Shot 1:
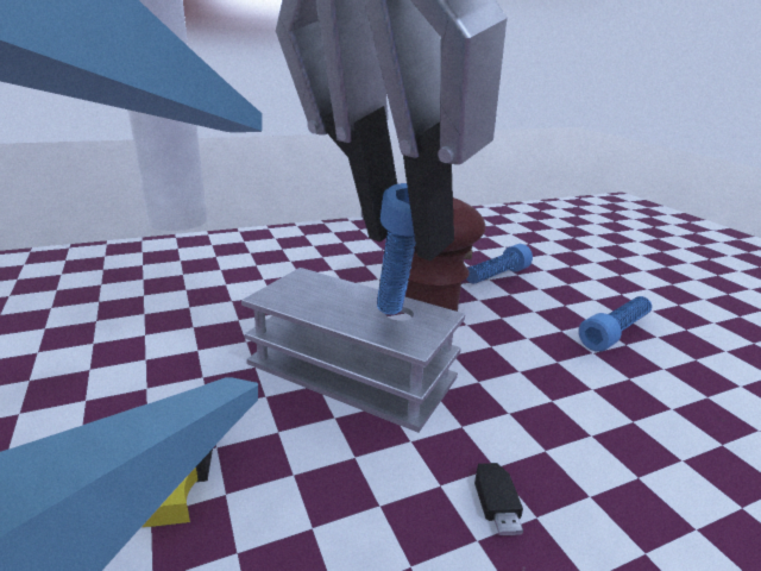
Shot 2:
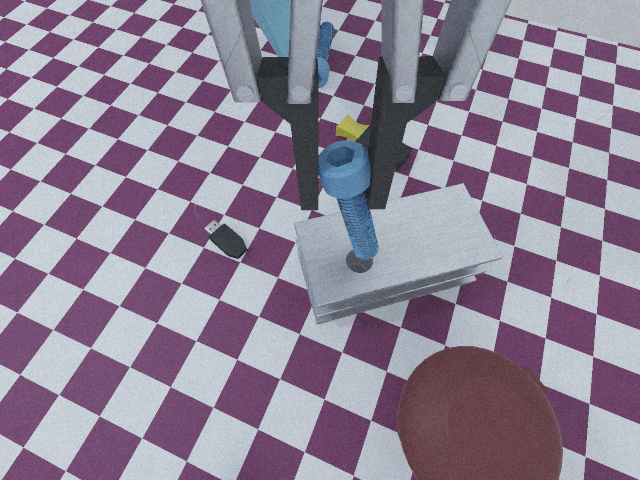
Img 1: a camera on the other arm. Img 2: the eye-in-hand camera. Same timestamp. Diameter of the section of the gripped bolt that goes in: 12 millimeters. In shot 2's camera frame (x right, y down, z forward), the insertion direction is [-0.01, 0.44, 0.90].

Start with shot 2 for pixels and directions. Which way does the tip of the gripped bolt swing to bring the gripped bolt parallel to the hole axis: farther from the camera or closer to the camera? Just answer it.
farther
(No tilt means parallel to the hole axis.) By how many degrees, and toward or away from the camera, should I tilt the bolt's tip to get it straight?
5 degrees, away from the camera.
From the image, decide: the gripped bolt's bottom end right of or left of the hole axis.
right
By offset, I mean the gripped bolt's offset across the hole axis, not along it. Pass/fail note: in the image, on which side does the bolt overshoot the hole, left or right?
Right
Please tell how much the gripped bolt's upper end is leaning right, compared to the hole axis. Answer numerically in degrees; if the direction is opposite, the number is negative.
-18
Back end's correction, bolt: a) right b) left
a
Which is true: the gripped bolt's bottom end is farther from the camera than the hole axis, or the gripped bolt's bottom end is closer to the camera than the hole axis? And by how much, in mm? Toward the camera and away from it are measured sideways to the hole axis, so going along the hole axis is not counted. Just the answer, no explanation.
4 mm farther
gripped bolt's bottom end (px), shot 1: [389, 305]
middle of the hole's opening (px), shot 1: [399, 313]
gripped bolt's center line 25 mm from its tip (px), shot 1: [396, 263]
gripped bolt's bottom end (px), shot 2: [366, 249]
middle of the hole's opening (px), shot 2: [359, 260]
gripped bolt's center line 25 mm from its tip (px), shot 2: [357, 216]
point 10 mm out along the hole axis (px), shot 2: [361, 251]
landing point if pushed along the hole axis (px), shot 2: [365, 253]
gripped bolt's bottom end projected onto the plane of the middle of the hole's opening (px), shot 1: [389, 313]
